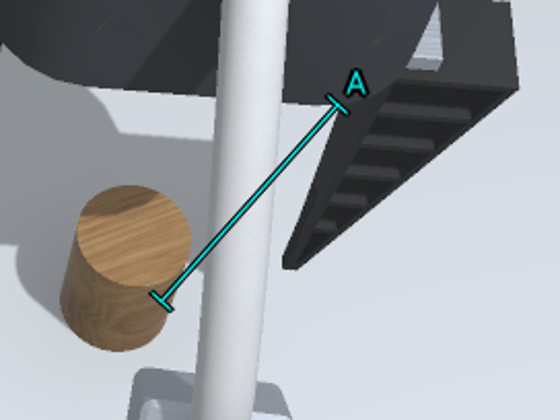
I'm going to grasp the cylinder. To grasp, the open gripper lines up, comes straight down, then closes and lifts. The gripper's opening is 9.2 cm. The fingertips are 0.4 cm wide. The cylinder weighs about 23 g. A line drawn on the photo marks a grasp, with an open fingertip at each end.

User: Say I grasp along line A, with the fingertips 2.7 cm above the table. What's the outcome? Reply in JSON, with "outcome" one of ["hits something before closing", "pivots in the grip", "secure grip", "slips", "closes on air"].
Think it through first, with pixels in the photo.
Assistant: Open fingertips: (161, 301) and (337, 104)
Way in: a finger hits the cylinder at (164, 271).
Answer: {"outcome": "hits something before closing"}
